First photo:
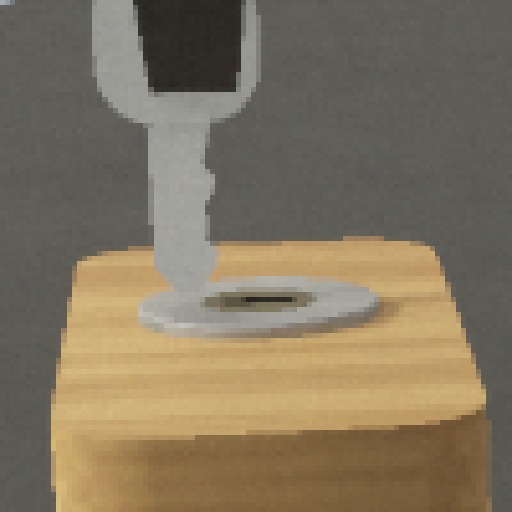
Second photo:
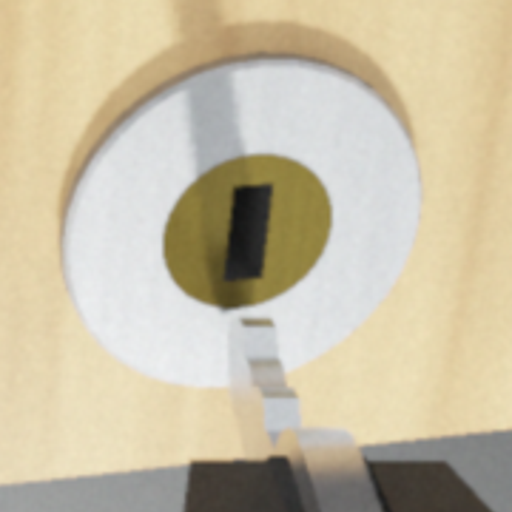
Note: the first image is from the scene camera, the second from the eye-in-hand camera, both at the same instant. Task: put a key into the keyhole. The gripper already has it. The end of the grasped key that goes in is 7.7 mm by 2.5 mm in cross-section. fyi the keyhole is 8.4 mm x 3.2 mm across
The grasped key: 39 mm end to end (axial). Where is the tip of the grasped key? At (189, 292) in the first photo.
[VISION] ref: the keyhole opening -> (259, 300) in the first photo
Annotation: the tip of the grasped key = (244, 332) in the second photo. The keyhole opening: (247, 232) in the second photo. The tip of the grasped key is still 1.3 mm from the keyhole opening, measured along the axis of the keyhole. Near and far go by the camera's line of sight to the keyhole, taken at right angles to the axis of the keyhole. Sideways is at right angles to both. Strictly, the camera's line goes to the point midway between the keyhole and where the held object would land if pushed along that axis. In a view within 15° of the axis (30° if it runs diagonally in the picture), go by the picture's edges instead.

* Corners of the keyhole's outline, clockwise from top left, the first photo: (223, 299), (294, 296), (295, 301), (223, 305)
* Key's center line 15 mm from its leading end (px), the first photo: (182, 166)
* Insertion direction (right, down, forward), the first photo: [0.01, 0.97, 0.25]
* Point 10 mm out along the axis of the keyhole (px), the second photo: (295, 304)
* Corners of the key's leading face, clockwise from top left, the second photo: (229, 320), (262, 320), (259, 345), (226, 345)
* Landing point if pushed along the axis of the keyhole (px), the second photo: (238, 323)
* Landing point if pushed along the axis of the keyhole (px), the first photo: (189, 303)
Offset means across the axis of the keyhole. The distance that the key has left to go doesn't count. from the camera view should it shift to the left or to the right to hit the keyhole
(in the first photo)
to the right
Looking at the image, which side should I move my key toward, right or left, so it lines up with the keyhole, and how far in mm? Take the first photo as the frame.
Right, 8.2 mm
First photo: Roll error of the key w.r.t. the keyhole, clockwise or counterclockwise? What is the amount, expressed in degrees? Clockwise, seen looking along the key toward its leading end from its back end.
0 deg
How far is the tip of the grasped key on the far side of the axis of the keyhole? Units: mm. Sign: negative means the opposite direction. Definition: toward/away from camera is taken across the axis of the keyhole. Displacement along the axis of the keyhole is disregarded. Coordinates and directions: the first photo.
0.0
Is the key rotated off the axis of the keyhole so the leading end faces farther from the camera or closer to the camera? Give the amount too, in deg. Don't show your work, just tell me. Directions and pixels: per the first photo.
10 deg closer
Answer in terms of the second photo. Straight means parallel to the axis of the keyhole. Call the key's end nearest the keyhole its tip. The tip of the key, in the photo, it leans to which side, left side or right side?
right
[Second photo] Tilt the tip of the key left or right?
Left
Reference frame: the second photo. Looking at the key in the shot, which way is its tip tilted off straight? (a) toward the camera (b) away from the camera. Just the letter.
b
